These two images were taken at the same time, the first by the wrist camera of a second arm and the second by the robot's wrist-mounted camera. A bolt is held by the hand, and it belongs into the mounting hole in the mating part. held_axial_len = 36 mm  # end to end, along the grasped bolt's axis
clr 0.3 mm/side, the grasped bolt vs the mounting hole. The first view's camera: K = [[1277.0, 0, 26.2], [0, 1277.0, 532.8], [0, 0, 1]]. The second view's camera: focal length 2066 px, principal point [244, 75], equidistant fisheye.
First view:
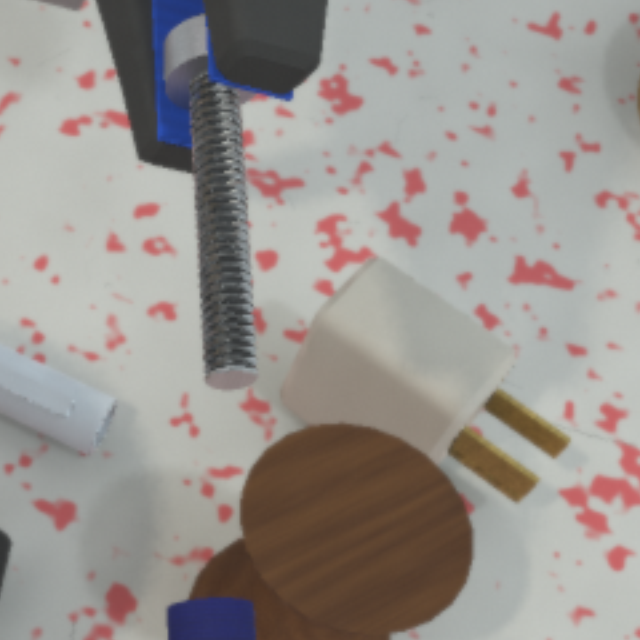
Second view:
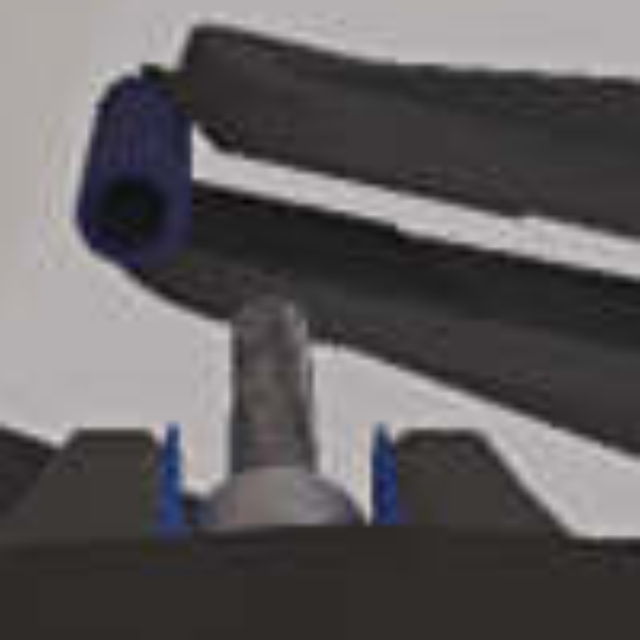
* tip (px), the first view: [231, 380]
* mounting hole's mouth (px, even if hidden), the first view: [209, 606]
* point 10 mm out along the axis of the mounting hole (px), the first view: [202, 504]
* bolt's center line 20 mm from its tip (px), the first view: [220, 185]
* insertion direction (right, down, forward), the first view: [0.03, 0.97, -0.26]
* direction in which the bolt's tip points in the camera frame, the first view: [0.01, 0.96, -0.28]
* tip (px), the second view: [269, 334]
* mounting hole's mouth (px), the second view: [131, 214]
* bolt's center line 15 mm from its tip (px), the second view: [273, 427]
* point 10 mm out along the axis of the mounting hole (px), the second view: [125, 261]
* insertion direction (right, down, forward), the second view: [-0.01, -0.25, 0.97]
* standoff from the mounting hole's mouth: 19 mm
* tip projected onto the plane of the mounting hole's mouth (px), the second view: [263, 236]
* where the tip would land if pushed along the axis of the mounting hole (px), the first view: [246, 584]
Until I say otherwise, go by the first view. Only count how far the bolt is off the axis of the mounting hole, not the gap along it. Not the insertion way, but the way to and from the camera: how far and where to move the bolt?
9 mm farther from the camera
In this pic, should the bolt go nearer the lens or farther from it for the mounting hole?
Farther
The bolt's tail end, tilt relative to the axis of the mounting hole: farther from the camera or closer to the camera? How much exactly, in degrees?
1° farther
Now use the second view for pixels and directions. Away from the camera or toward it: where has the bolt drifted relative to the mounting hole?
Away from it
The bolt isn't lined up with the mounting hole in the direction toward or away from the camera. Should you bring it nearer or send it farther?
Nearer
